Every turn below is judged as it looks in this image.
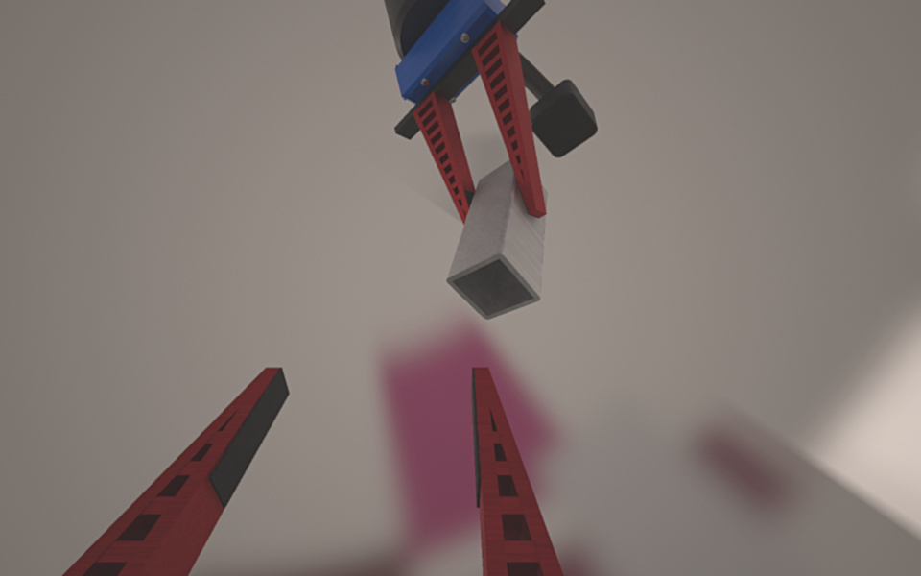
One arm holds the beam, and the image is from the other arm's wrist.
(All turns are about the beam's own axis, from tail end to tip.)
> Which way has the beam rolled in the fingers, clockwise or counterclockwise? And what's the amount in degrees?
4 degrees clockwise
